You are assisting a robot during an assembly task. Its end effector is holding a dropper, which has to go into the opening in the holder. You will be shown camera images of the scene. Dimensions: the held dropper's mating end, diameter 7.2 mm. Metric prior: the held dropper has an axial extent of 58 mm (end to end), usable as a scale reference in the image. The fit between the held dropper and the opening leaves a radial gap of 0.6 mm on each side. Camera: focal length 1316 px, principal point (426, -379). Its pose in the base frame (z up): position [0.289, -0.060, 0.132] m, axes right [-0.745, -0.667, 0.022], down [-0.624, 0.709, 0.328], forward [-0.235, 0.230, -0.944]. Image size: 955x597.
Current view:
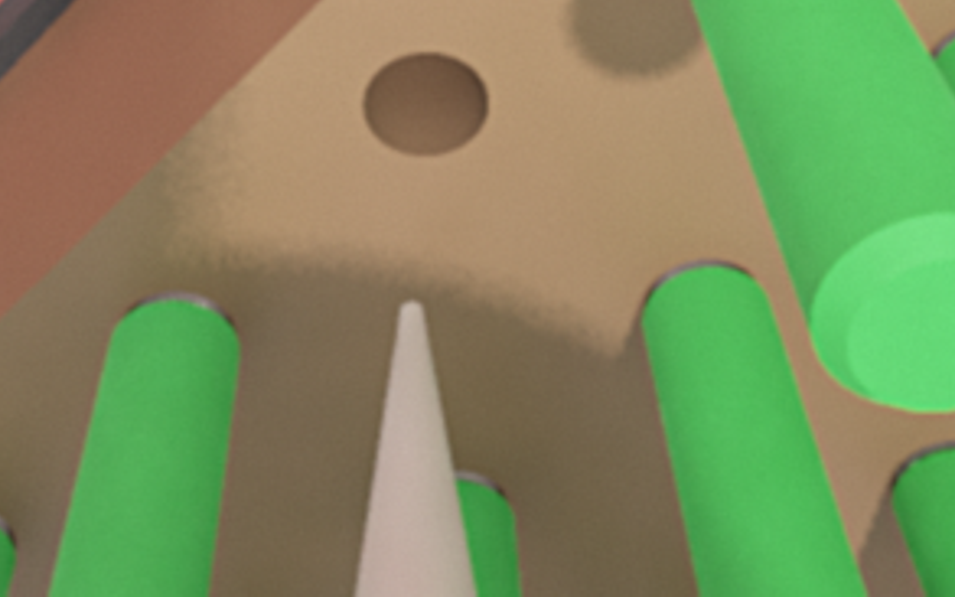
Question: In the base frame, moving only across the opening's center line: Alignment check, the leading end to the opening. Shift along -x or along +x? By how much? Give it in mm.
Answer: 9.2 mm +x
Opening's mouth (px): (426, 105)
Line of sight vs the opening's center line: 39°
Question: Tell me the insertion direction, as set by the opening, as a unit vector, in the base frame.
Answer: [0.00, 0.00, -1.00]
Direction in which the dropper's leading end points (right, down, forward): [-0.02, -0.33, 0.94]
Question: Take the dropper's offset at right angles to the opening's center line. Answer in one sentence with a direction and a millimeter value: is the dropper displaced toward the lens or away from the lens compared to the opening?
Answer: It is displaced 15.0 mm away from the lens.
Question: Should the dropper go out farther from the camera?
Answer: No
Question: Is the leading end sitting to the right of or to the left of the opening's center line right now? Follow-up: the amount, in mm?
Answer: 1.3 mm left
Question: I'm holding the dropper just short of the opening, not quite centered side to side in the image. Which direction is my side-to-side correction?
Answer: Rightward.
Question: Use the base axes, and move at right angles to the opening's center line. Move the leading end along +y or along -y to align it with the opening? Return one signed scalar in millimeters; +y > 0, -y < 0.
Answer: -11.9
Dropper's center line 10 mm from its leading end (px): (413, 445)
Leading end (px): (411, 310)
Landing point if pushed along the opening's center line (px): (411, 282)
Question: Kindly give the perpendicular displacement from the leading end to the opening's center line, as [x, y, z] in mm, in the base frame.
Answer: [9.2, -11.9, 0.0]
